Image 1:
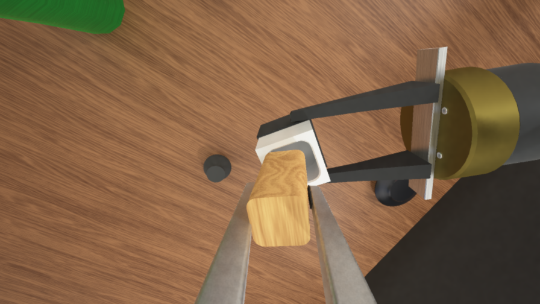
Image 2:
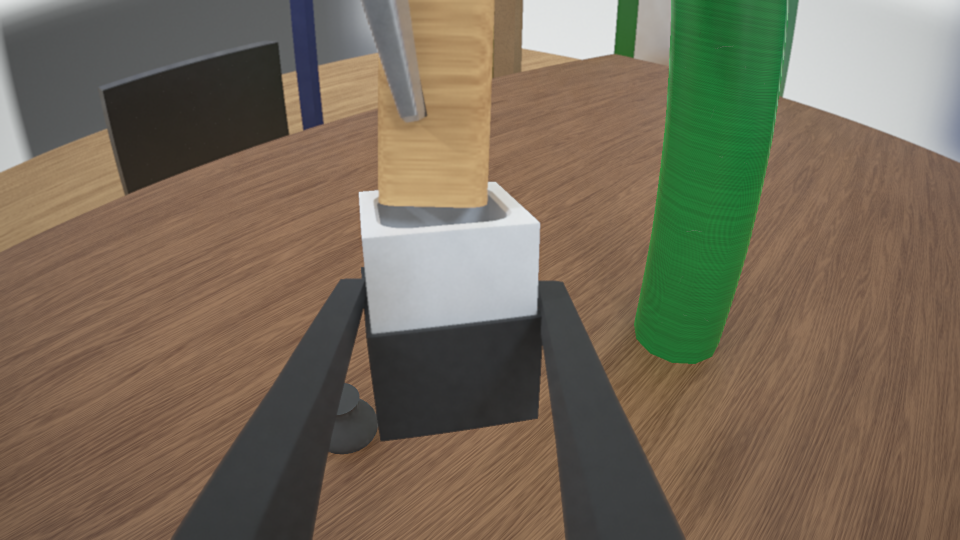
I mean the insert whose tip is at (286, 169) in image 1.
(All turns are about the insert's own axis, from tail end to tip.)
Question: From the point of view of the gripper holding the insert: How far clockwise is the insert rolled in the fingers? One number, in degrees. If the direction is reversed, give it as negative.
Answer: -11.8

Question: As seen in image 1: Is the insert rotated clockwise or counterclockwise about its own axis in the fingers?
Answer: Counterclockwise

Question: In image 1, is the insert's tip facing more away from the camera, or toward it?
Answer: Away

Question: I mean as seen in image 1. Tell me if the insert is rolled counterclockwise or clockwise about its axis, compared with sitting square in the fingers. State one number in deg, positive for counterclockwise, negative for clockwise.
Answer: 11.8
